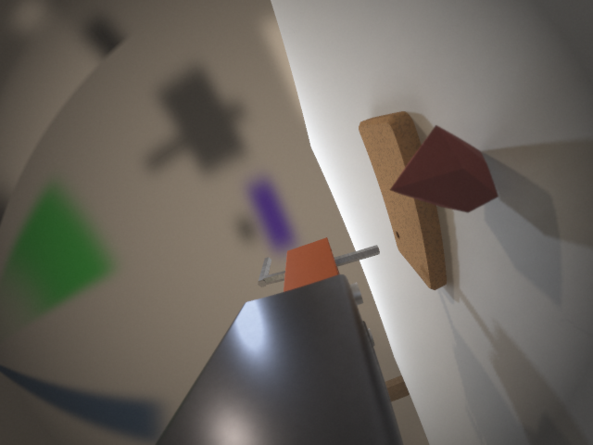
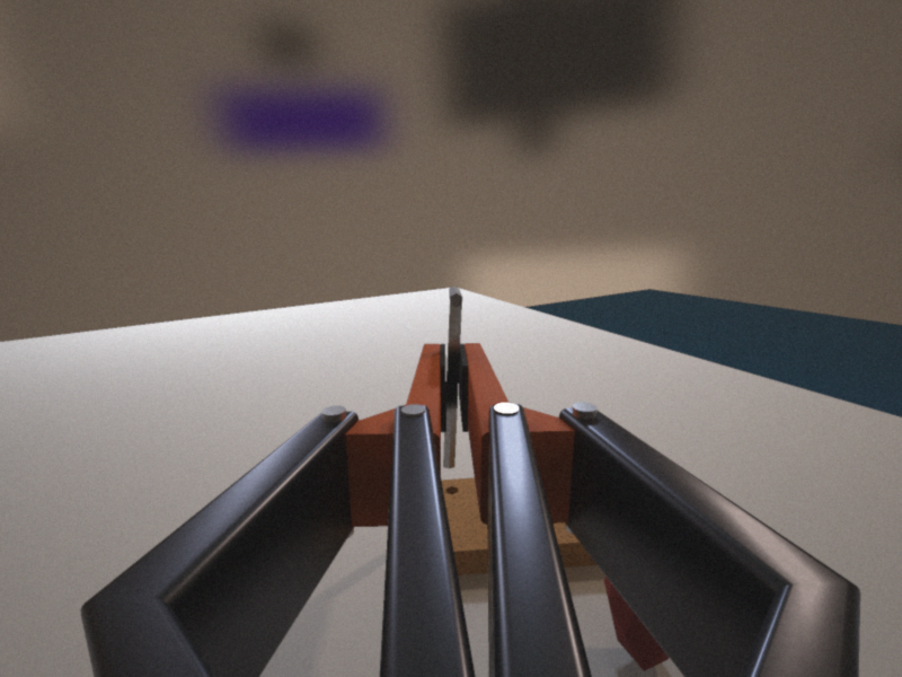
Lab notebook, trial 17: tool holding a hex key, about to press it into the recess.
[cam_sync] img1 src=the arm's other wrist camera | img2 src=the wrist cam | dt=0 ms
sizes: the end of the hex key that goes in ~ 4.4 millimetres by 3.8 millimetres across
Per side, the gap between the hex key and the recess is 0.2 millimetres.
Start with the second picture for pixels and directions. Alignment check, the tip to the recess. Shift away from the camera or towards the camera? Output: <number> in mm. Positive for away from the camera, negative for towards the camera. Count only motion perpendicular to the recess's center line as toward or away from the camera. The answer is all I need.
4

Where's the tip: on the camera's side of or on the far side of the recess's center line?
camera's side

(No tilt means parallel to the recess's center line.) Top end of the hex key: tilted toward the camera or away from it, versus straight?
Away

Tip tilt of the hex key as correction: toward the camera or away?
As correction, the tip should be tilted 2° away from the camera.

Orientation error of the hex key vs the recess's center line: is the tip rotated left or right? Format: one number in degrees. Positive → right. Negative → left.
-6

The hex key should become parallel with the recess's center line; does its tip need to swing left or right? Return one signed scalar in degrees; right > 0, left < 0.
6

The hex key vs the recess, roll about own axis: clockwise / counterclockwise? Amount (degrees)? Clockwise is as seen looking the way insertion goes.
Hard to tell from this view: somewhere between 21 deg clockwise and 15 deg counterclockwise. I'd look again from closer, or from another side.

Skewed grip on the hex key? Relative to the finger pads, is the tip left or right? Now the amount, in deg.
left, 3 deg

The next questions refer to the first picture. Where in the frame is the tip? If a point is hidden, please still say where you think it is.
(378, 249)

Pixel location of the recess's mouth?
(397, 235)

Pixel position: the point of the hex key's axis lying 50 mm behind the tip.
(273, 278)

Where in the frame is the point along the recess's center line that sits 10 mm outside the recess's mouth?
(379, 243)

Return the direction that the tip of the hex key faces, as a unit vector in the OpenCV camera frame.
[0.95, -0.28, -0.13]

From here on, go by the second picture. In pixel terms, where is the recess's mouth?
(452, 490)

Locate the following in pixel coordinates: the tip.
(448, 466)

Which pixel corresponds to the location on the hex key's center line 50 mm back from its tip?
(455, 317)

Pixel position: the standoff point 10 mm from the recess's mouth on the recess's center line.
(450, 464)

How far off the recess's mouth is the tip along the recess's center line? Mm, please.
12 mm

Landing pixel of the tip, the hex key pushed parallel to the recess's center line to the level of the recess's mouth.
(451, 497)

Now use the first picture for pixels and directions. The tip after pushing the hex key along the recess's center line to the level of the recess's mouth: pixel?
(401, 239)

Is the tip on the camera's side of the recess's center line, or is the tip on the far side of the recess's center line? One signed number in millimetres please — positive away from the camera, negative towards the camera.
-3
